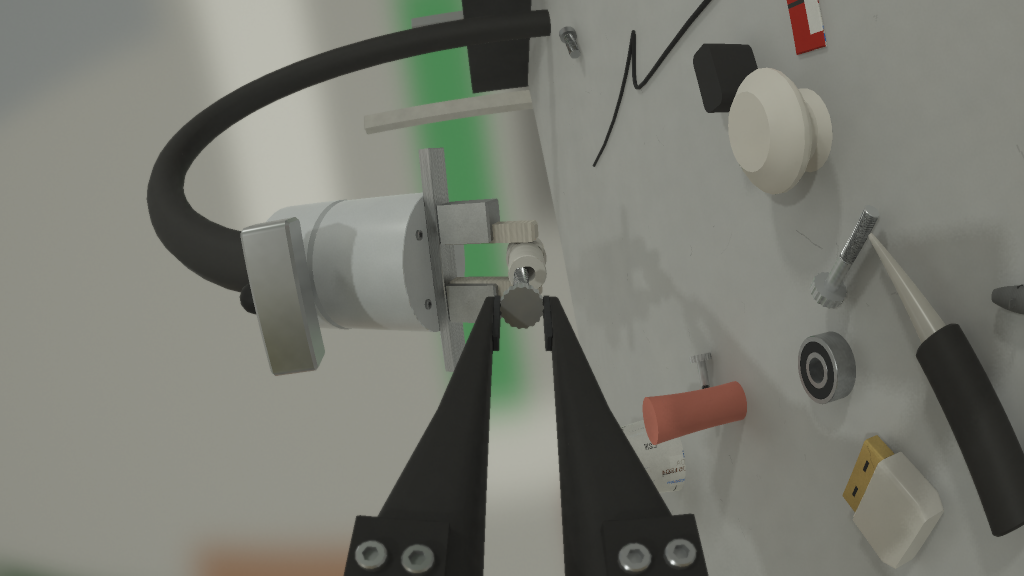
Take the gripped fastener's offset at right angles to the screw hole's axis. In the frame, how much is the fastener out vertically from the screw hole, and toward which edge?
2.9 mm, toward the top edge
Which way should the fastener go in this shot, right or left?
It should go right.
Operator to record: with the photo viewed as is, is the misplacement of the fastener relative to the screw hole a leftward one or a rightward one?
Leftward
